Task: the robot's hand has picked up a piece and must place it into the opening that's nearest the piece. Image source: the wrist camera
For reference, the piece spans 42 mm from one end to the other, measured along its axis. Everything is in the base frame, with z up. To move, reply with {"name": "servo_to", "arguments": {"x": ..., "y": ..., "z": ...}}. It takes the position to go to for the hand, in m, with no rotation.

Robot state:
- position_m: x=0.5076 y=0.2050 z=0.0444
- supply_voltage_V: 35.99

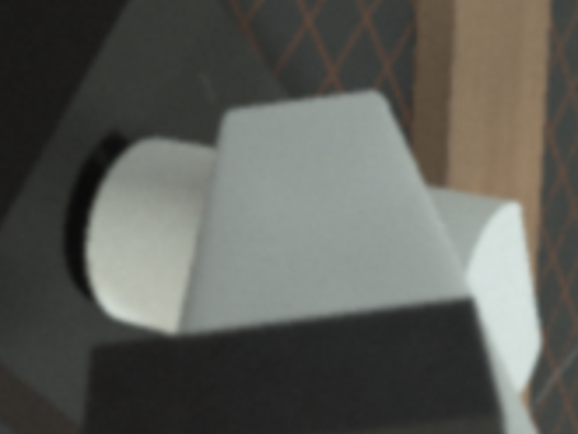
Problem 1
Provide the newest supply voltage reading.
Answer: 35.99 V
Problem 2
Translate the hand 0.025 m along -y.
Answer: {"name": "servo_to", "arguments": {"x": 0.5076, "y": 0.1800, "z": 0.0444}}
